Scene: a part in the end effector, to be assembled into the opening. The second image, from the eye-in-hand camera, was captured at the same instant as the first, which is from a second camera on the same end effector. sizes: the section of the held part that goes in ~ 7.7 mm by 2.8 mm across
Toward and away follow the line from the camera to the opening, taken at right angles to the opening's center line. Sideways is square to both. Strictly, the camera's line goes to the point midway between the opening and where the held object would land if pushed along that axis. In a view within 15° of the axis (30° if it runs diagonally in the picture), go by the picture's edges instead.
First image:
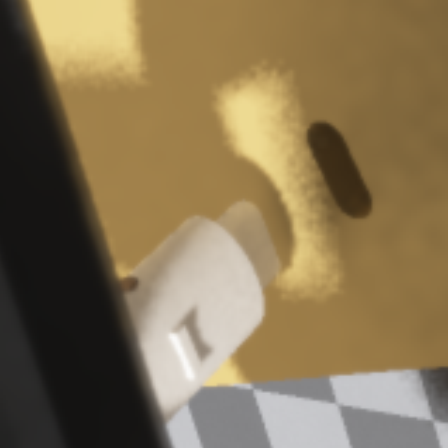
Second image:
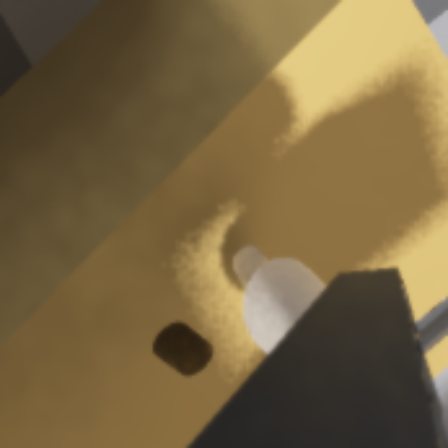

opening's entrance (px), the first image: (339, 170)
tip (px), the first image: (258, 236)
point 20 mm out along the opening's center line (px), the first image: (177, 289)
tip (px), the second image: (253, 275)
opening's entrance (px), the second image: (183, 349)
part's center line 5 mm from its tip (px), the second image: (280, 303)
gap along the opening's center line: 2.6 mm
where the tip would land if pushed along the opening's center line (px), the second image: (238, 260)
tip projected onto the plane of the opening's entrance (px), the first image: (276, 223)
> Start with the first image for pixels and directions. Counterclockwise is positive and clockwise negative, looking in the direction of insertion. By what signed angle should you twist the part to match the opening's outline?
+14°
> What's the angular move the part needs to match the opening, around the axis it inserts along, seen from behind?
14 degrees counterclockwise
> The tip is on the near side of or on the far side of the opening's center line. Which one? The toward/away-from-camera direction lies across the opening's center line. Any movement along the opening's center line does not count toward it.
far side
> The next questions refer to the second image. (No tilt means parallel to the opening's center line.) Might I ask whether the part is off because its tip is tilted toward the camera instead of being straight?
No
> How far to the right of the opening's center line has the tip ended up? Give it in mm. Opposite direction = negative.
9.1
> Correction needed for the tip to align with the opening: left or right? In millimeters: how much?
left, 9.1 mm
